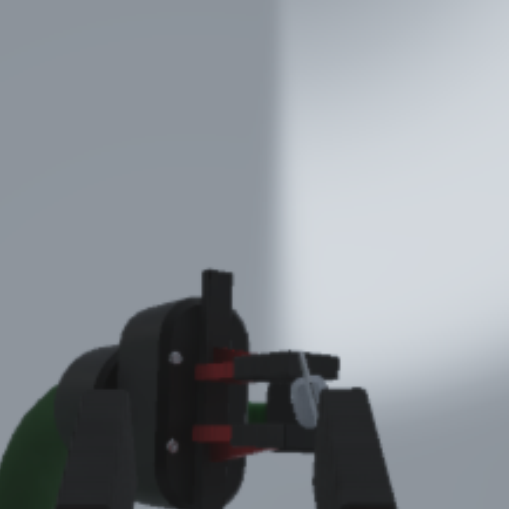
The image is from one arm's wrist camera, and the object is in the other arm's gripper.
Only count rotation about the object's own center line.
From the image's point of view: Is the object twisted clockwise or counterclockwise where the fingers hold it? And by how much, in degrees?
17° counterclockwise
